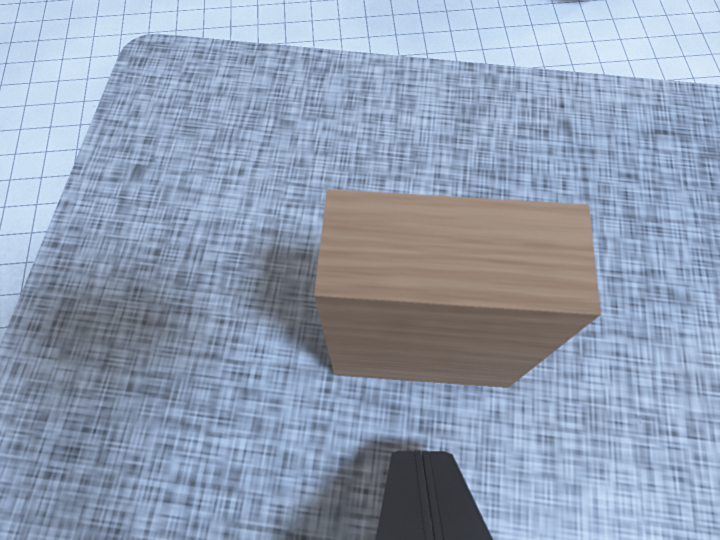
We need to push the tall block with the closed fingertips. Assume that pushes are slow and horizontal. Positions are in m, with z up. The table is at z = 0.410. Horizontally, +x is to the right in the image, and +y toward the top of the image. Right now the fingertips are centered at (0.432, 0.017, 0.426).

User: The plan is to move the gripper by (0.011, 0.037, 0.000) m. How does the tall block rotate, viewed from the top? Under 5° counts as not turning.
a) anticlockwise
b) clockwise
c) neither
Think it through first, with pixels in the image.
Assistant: The push goes from (421, 456) to (450, 335).
In the image, it goes mostly up.
The center of mass is at (434, 308). Projected to the push's height, it's at (426, 331).
The push's line passes right of the center of mass.
Pushing up, right of the center of mass, turns it counterclockwise.
Answer: a
